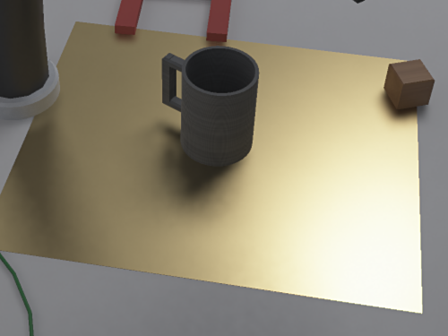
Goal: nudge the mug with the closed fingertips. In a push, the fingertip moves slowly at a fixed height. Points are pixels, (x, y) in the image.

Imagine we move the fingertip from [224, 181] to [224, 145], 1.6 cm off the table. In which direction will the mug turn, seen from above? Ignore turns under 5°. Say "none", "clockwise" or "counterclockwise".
counterclockwise
